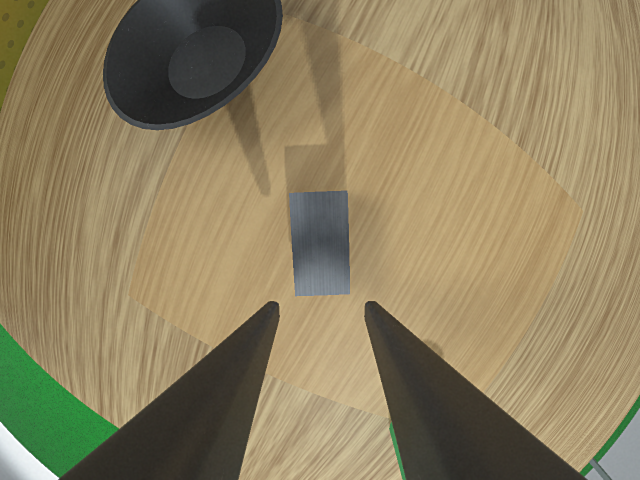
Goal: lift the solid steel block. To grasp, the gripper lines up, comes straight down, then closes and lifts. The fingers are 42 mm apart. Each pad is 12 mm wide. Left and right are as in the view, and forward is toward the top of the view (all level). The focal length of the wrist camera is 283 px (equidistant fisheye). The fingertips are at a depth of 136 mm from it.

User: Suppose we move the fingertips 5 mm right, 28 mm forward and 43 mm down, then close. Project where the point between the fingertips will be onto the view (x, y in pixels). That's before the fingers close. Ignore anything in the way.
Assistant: [330, 240]

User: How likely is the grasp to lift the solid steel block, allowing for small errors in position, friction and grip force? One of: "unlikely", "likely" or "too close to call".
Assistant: too close to call

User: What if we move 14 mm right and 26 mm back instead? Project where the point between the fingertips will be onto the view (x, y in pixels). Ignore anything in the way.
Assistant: [349, 354]

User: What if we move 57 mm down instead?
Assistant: [321, 277]

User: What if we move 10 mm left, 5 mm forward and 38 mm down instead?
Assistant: [305, 278]

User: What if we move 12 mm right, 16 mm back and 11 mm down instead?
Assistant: [344, 329]

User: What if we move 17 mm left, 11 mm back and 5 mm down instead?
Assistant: [289, 325]

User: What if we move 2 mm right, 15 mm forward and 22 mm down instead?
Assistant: [326, 269]

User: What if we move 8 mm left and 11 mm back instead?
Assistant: [306, 331]
